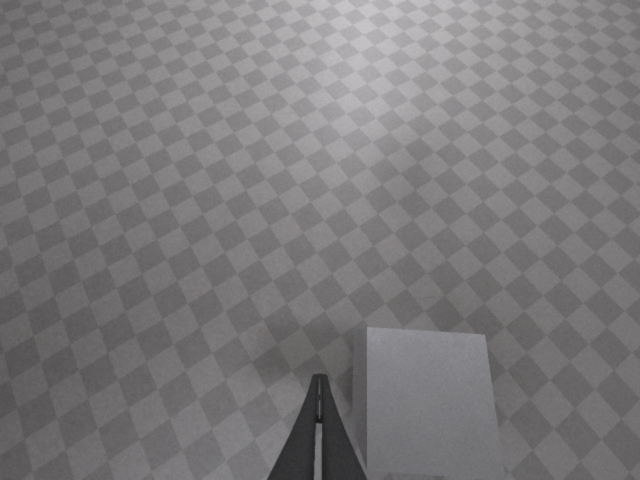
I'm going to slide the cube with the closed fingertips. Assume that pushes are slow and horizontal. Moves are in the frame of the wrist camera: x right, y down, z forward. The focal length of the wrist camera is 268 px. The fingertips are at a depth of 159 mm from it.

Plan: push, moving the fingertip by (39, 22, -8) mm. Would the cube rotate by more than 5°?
Yes.

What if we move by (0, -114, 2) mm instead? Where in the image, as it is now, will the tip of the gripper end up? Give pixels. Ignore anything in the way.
(319, 185)

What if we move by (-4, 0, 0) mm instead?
(312, 377)
